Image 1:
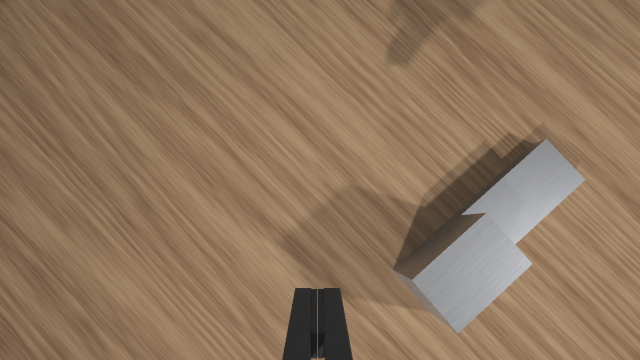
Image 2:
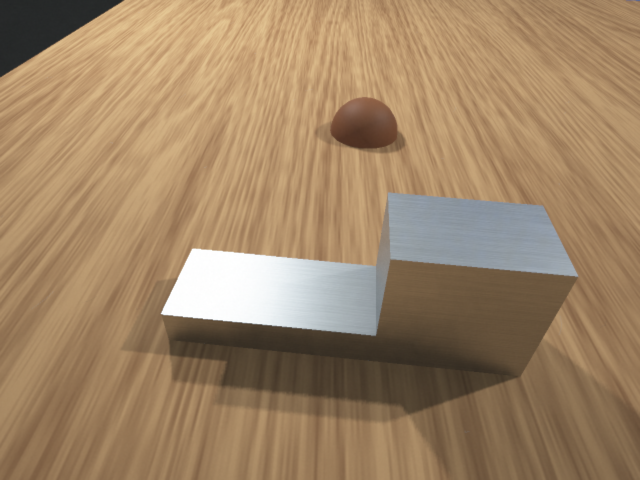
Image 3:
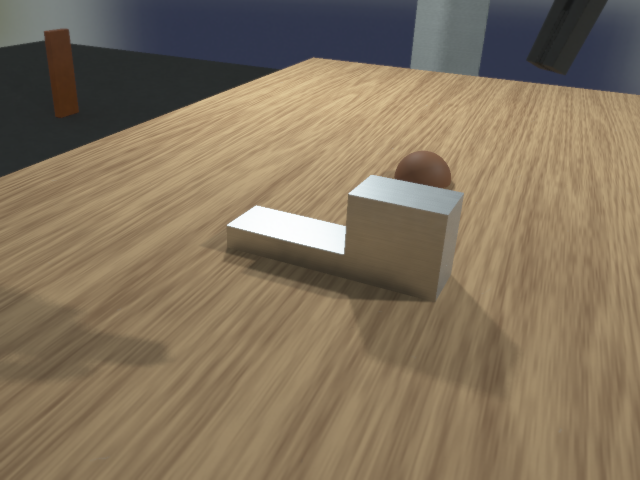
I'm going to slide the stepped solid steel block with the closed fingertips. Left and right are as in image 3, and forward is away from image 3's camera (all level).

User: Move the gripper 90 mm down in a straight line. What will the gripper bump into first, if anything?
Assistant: Nothing
